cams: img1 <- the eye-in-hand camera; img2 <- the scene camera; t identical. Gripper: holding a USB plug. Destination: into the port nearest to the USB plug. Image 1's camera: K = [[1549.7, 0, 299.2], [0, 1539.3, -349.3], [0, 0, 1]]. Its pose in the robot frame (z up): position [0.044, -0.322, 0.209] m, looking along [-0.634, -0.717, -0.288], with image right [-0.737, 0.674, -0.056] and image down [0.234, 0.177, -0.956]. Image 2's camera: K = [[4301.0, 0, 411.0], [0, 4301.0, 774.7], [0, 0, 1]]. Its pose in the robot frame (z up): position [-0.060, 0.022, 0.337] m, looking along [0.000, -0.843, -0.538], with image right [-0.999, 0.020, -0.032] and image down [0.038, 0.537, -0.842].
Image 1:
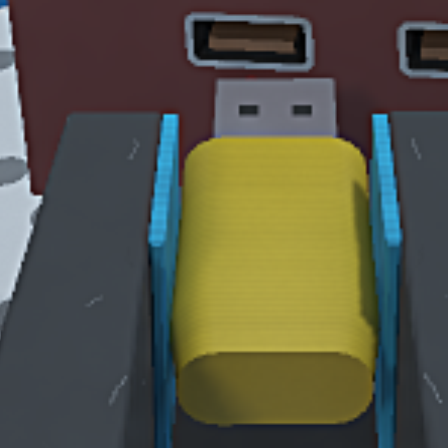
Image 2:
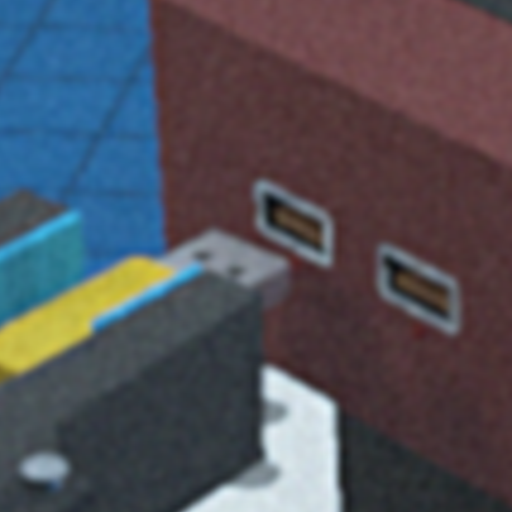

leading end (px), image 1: (275, 96)
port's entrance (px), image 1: (249, 41)
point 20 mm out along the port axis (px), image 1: (206, 151)
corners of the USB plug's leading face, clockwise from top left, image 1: (216, 77), (334, 77), (333, 114), (216, 115)
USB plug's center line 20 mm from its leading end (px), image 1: (275, 225)
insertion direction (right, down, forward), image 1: [0.18, -0.29, 0.94]
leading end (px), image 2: (252, 262)
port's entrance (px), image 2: (293, 222)
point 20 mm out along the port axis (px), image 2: (155, 273)
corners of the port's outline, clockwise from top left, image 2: (260, 186), (325, 220), (327, 259), (262, 225)
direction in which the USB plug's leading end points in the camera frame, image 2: [0.65, -0.45, 0.62]
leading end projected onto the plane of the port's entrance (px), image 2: (318, 238)
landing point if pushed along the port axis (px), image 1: (292, 46)
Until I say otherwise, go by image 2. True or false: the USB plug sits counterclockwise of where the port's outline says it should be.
False.
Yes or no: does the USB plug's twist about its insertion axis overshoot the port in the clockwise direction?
Yes
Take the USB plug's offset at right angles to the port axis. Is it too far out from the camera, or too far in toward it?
Too far in toward the camera, 3.9 mm.
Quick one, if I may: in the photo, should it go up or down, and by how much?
Up, 2.7 mm
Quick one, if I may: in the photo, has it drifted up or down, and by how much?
Down, 2.7 mm
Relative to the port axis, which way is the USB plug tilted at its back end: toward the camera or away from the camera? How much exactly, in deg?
toward, 9°
